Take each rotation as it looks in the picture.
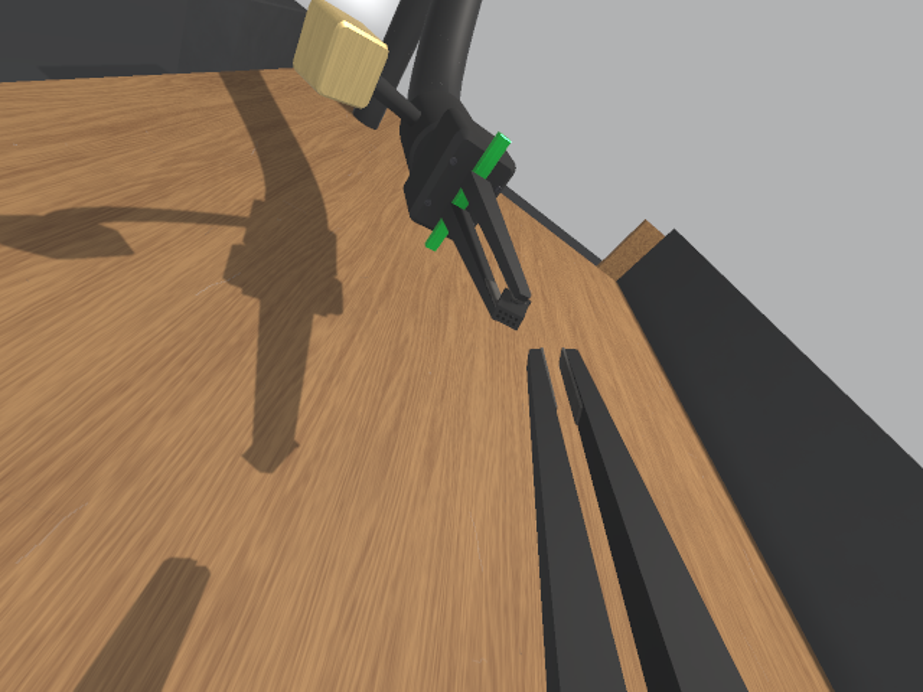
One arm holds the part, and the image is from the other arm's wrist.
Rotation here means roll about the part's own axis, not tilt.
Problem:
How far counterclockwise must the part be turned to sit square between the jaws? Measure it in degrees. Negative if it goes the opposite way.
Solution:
-13
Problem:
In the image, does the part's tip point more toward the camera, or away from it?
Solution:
Toward
